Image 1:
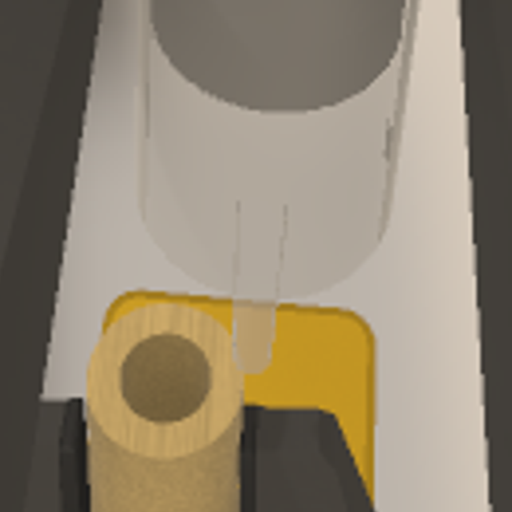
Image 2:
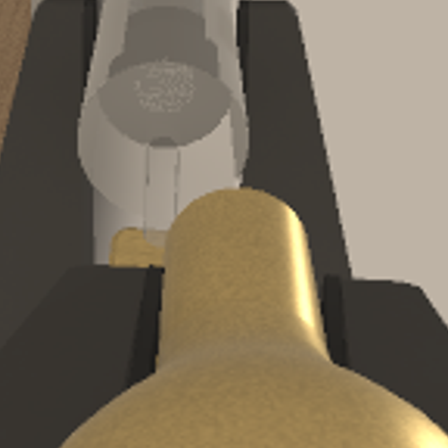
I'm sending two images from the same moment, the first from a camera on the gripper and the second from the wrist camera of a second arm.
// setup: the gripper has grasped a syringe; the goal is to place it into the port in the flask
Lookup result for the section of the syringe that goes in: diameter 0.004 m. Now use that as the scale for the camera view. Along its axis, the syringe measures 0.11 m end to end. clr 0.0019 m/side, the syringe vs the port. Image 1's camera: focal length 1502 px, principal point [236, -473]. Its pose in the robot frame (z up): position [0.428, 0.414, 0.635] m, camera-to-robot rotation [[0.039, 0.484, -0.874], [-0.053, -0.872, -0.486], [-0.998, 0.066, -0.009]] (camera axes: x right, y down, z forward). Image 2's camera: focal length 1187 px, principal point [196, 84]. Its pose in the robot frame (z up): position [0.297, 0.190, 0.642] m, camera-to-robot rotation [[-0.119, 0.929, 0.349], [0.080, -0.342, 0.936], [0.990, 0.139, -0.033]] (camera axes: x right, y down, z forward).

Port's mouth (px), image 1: [165, 377]
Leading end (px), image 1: [251, 355]
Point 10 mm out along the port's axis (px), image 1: [165, 304]
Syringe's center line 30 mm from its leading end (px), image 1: [269, 106]
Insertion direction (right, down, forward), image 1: [-0.03, 0.87, 0.48]
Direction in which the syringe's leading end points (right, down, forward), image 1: [-0.04, 0.88, 0.48]
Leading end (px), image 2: [160, 232]
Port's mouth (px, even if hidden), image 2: [236, 252]
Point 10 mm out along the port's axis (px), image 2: [233, 205]
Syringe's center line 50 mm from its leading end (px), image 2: [166, 58]
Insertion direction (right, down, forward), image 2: [0.00, 0.35, -0.94]
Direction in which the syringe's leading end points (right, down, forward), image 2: [0.01, 0.36, -0.93]
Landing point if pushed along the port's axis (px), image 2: [158, 255]
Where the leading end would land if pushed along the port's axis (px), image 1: [249, 389]
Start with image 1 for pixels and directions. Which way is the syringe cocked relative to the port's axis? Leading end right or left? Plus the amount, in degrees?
Left, 1°
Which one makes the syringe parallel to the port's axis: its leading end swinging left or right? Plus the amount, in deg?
Right, 1°
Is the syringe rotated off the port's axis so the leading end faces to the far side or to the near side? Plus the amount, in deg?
0°
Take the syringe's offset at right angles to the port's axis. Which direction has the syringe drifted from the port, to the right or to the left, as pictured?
It has drifted to the right.
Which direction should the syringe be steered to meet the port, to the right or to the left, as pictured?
It should be steered to the left.
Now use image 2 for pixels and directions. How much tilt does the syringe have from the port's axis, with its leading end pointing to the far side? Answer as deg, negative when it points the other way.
+1
